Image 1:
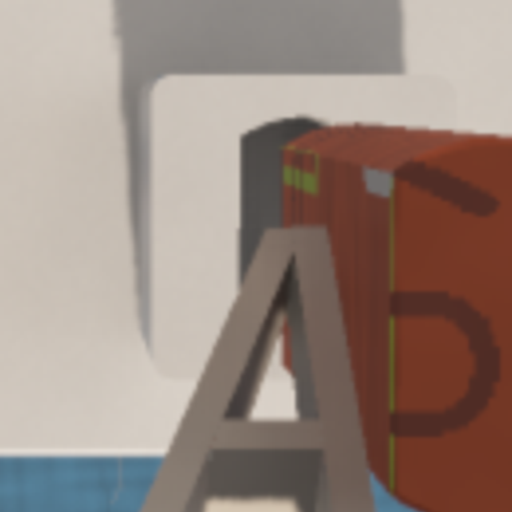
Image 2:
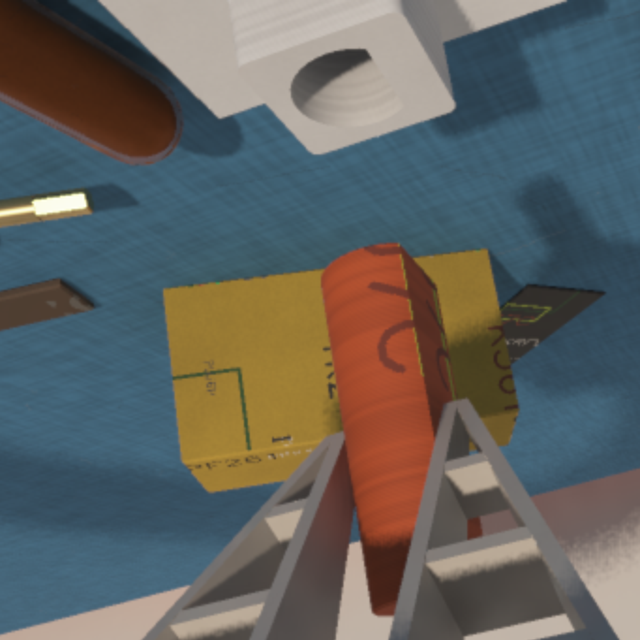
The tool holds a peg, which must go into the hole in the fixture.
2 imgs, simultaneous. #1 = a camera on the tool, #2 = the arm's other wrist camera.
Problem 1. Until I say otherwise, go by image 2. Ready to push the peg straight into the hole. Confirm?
Yes. It's lined up and straight, so guide it straight in.

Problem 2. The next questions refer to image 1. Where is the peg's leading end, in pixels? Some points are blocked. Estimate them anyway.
(356, 255)

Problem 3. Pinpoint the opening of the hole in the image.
(303, 227)

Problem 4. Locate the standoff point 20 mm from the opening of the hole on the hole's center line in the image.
(341, 247)

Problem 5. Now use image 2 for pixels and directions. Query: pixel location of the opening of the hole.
(353, 90)

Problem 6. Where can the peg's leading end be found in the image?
(384, 273)

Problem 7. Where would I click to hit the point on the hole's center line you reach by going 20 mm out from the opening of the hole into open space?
(376, 225)

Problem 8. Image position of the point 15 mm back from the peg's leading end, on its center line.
(404, 385)

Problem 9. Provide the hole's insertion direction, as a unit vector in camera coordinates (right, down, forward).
[-0.20, -0.95, 0.25]

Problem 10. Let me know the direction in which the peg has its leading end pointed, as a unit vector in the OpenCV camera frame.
[-0.20, -0.95, 0.25]

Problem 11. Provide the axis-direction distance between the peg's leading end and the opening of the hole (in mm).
26.6

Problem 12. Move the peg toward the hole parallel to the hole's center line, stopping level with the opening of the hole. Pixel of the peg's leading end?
(353, 90)

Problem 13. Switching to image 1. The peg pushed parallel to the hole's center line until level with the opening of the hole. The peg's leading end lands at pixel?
(303, 227)
